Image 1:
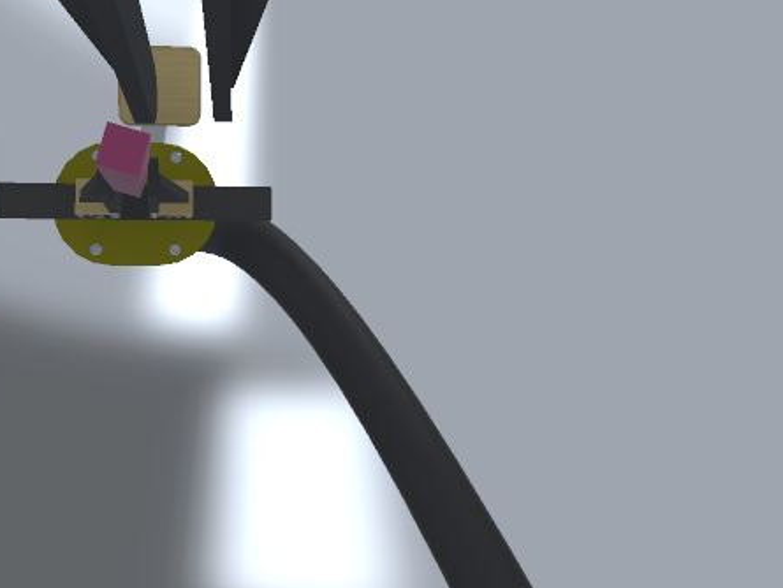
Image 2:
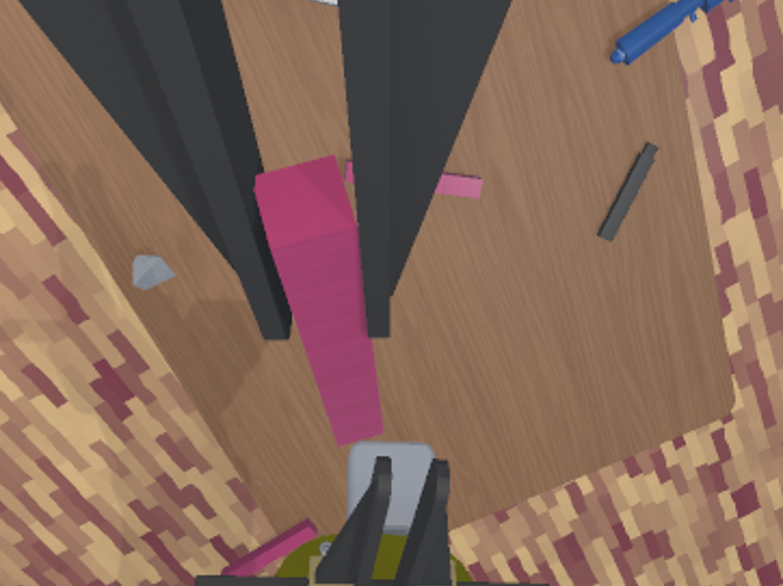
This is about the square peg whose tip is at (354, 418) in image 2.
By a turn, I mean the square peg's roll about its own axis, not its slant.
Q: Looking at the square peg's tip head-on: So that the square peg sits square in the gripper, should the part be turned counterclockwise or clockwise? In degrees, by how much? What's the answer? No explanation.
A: Counterclockwise, 15.0 deg
